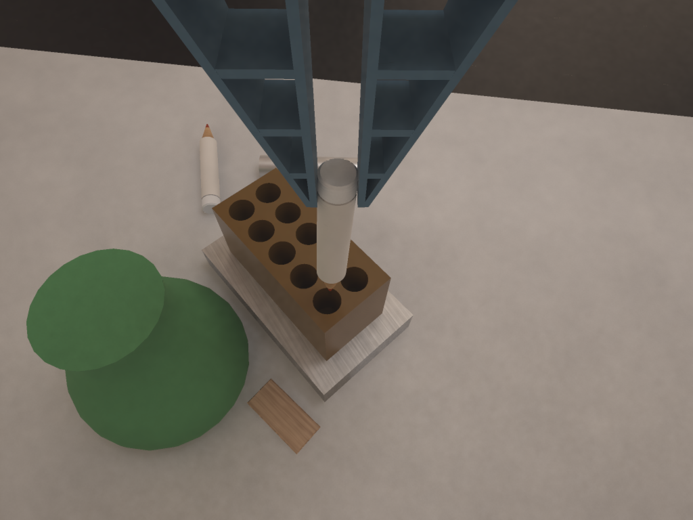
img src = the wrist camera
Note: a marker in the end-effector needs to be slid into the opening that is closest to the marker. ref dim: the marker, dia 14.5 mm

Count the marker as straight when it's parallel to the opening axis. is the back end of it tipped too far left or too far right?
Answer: right

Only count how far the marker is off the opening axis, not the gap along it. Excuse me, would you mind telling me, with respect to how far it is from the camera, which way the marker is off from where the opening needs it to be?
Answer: Too far from the camera

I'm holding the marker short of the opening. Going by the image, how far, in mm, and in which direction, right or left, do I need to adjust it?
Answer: 1.8 mm, left
